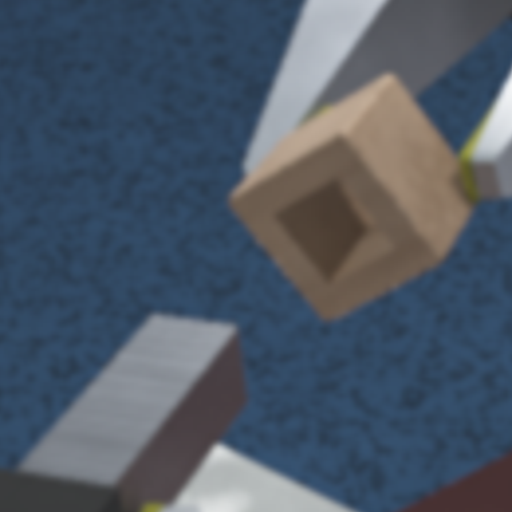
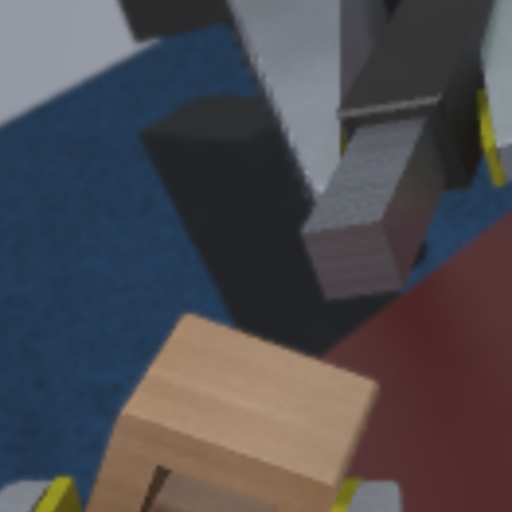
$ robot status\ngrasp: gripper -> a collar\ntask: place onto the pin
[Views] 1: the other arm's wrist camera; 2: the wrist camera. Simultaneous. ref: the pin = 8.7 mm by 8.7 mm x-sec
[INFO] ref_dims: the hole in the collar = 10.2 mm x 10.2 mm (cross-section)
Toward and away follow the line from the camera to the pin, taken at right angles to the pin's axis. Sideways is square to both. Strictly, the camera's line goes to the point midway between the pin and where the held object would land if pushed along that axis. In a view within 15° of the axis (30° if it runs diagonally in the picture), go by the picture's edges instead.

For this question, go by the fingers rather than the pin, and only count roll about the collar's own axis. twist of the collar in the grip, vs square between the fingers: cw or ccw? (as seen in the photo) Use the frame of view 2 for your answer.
cw

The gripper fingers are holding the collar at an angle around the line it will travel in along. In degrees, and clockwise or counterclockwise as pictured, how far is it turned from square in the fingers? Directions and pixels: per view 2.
25 degrees, clockwise

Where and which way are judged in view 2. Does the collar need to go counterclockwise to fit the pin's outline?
Yes

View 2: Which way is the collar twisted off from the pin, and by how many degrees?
Clockwise, 35°

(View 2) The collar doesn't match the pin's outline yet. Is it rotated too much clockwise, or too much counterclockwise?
It's rotated too much clockwise.

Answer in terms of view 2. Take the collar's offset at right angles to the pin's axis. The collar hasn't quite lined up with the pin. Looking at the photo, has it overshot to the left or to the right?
It has overshot to the left.

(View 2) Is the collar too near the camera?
No

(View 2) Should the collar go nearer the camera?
Yes

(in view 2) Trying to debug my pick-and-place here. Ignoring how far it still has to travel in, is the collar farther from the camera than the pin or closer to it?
Farther
